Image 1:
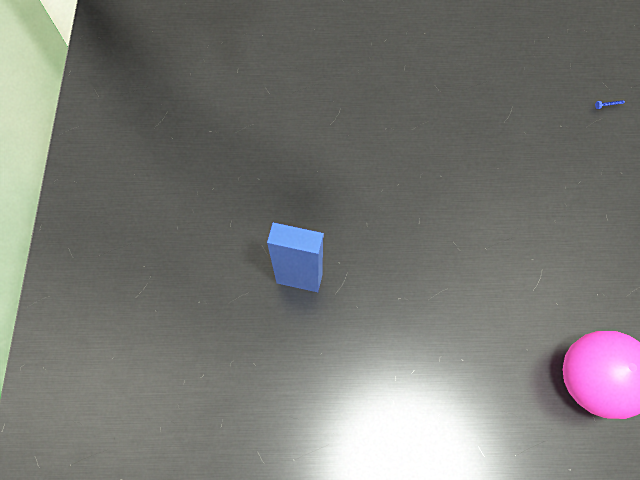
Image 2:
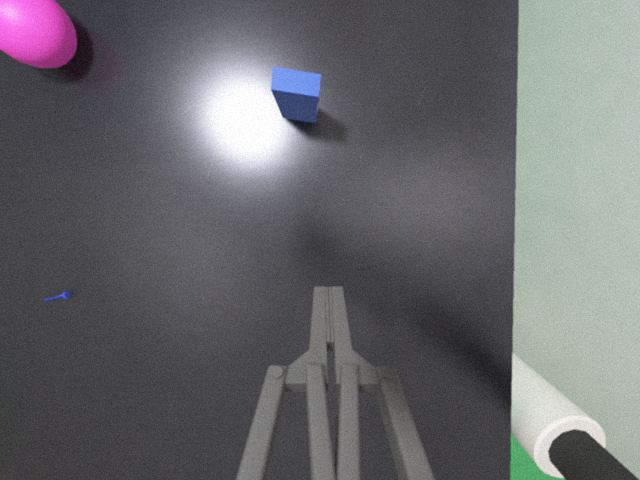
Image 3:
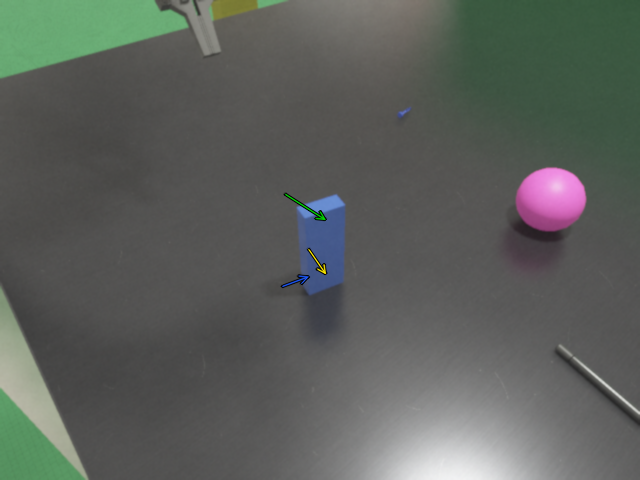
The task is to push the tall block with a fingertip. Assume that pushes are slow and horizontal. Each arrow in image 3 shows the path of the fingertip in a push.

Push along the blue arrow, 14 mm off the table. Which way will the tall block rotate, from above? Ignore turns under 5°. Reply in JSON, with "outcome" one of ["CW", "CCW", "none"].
{"outcome": "none"}

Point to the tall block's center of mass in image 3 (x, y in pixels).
(322, 247)
